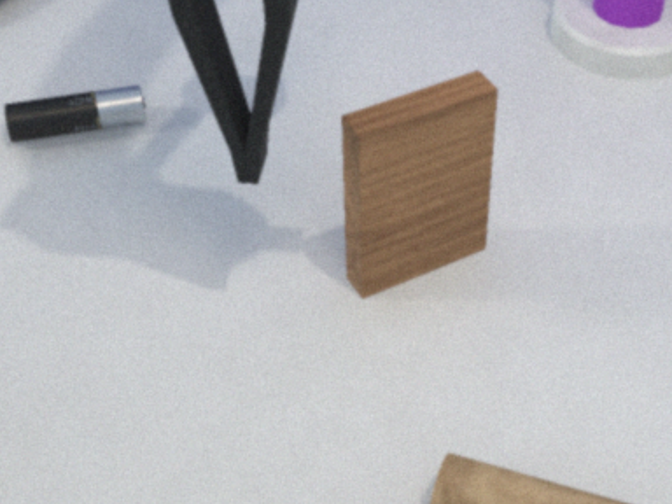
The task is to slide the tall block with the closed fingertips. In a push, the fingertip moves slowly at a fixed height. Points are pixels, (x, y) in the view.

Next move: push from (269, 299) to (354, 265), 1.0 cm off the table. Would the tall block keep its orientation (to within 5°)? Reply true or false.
true
